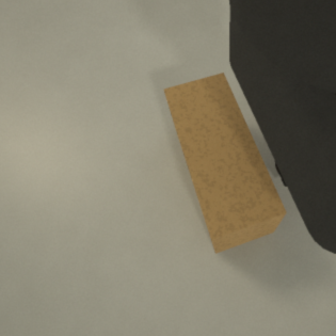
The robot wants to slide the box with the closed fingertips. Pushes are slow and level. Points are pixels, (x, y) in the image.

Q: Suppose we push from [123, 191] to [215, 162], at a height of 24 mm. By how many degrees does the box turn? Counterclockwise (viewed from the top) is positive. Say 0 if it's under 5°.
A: 0
